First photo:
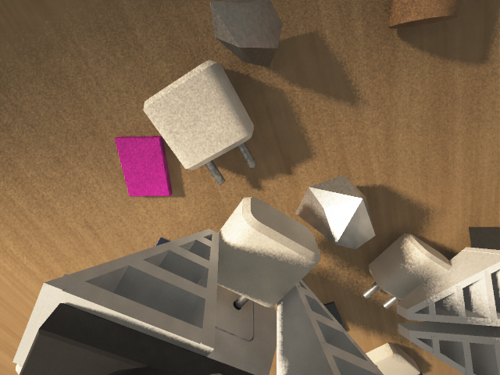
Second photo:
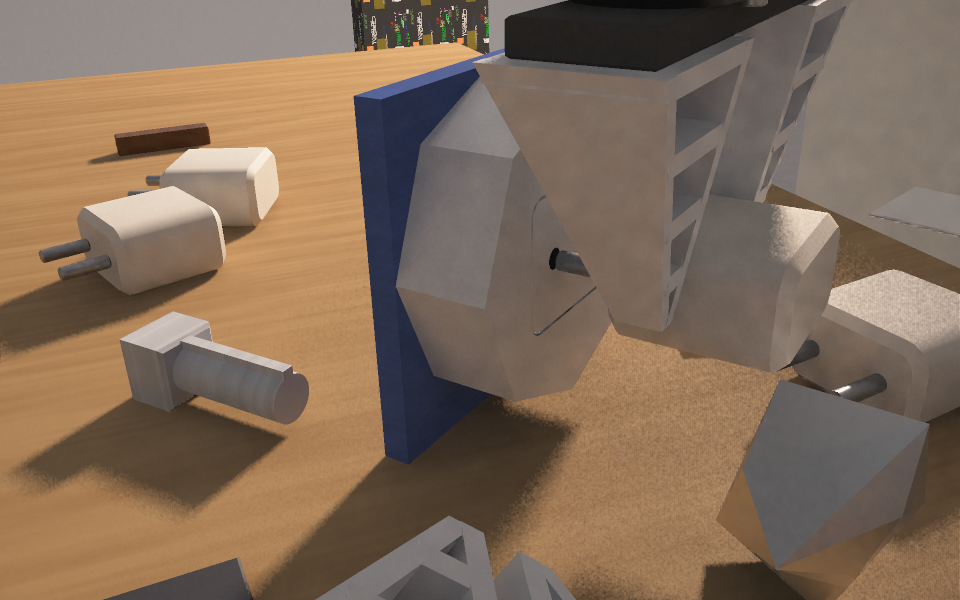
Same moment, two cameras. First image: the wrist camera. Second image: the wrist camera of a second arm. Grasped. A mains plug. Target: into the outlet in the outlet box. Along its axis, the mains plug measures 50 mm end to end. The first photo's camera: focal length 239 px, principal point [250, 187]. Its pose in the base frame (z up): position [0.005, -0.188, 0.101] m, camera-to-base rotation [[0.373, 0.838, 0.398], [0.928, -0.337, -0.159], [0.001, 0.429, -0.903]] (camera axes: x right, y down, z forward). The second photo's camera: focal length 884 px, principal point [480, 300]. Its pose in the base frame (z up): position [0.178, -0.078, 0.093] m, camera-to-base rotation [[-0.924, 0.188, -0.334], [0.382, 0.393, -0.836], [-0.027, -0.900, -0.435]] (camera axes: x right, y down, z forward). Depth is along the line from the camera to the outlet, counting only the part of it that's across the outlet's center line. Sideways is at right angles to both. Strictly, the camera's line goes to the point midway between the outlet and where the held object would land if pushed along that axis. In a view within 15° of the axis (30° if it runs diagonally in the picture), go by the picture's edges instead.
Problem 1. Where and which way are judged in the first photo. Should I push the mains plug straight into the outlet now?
Yes. It's lined up and straight, so slide it straight in.
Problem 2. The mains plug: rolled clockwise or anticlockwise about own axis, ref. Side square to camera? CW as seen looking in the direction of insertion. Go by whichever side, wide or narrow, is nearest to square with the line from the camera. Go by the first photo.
anticlockwise
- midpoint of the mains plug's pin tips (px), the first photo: [222, 296]
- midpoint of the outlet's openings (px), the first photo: [220, 297]
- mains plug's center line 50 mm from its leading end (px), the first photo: [284, 224]
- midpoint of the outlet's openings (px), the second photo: [575, 243]
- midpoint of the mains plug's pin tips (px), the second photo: [579, 245]
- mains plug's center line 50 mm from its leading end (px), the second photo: [812, 292]
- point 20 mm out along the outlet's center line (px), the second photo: [660, 261]
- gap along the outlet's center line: 1 mm
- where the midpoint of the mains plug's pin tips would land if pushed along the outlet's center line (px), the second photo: [574, 244]
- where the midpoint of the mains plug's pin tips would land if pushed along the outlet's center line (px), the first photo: [221, 297]
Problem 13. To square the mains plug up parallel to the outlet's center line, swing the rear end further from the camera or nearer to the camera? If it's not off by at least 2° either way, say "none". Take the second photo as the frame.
none
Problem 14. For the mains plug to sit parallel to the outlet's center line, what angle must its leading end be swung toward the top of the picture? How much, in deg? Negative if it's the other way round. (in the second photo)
0.2
